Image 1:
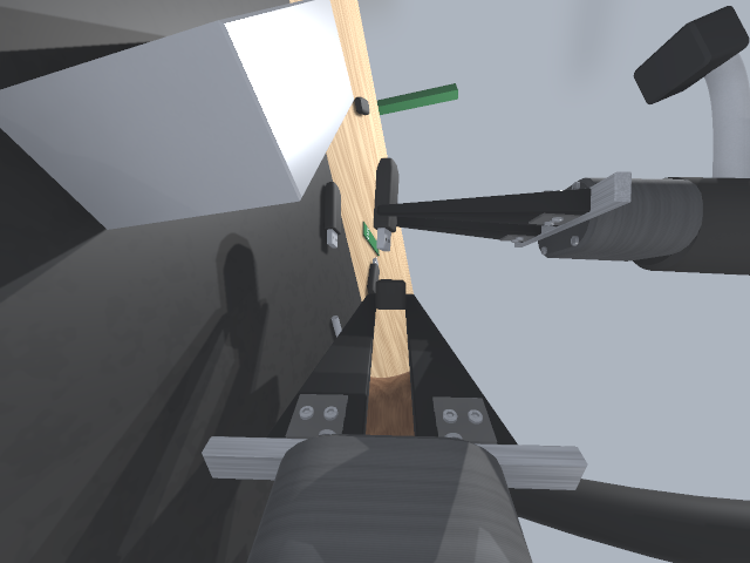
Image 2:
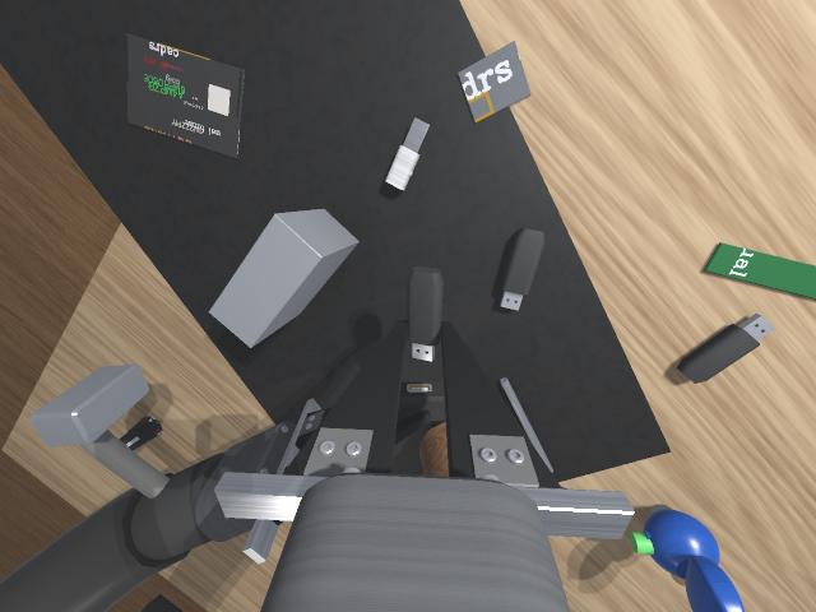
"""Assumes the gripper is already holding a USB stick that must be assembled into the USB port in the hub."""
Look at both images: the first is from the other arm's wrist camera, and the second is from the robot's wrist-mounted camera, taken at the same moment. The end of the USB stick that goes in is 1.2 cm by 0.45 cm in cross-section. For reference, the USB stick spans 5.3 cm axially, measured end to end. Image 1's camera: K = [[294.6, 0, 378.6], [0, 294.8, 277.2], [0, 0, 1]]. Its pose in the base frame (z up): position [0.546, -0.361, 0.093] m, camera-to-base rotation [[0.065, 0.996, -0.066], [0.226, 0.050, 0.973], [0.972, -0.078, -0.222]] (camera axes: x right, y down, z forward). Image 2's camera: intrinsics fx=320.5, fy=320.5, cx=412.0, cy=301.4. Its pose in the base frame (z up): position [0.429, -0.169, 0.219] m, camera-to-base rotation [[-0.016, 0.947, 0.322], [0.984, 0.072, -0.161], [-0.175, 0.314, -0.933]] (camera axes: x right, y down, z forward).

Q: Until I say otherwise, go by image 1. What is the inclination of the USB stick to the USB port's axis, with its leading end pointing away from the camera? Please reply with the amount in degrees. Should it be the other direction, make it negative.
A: 0
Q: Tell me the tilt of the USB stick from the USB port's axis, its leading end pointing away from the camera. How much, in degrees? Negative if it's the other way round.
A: 0
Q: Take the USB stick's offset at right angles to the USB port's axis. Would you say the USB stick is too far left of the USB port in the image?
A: Yes
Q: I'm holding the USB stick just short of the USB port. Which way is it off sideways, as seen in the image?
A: Left.
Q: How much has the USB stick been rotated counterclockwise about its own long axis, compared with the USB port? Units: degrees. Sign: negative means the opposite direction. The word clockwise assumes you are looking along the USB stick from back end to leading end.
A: -19
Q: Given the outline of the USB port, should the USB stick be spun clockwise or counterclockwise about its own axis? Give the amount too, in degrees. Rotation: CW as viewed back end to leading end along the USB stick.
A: 19 degrees counterclockwise
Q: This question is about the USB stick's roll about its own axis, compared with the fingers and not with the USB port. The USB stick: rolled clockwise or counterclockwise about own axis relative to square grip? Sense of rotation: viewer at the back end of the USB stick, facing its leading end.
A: Clockwise
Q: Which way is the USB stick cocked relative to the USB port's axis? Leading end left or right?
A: Left
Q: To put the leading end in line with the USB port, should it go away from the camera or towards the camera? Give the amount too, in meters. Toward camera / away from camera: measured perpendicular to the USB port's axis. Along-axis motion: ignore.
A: 0.0021 m towards
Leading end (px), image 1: [383, 249]
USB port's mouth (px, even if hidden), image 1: [389, 280]
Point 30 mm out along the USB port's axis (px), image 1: [389, 229]
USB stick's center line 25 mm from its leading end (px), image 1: [385, 208]
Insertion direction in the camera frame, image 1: [-0.01, 1.00, -0.05]
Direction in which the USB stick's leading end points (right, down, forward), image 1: [-0.06, 1.00, -0.05]
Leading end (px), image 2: [423, 357]
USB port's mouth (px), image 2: [419, 388]
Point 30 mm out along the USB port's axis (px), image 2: [420, 343]
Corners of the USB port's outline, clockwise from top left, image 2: [408, 385], [430, 385], [430, 390], [408, 391]
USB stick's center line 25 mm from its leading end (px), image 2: [424, 319]
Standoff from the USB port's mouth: 0.0184 m
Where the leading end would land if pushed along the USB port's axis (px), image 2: [422, 384]
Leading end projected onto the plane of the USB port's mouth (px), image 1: [383, 280]
